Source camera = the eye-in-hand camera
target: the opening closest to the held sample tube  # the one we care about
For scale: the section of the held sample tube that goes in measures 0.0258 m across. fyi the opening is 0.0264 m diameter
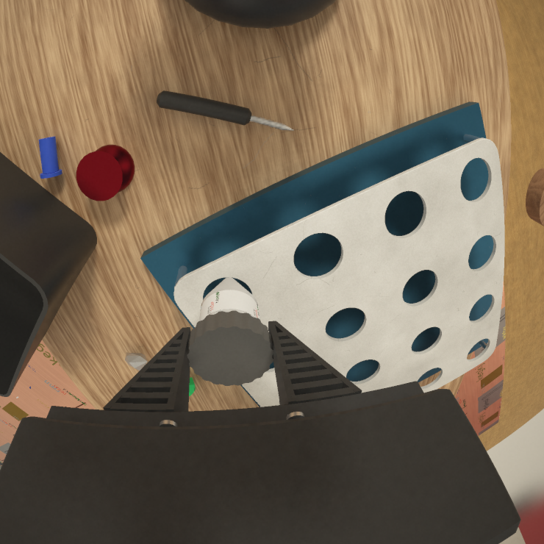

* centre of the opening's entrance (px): (227, 298)
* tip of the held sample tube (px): (229, 282)
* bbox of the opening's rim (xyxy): [203, 277, 252, 318]
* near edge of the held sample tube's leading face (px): (229, 277)
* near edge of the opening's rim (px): (227, 277)
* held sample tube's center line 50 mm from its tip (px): (230, 352)
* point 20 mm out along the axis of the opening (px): (228, 322)

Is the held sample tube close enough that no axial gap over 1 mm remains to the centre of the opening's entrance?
yes
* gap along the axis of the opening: 0 mm
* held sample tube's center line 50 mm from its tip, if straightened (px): (231, 352)
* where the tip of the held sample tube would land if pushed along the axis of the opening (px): (229, 282)

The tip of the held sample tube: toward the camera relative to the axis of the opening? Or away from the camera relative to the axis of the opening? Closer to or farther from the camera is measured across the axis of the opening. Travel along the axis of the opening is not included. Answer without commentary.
toward

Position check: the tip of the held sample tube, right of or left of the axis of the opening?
right

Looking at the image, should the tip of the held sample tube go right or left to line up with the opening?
left
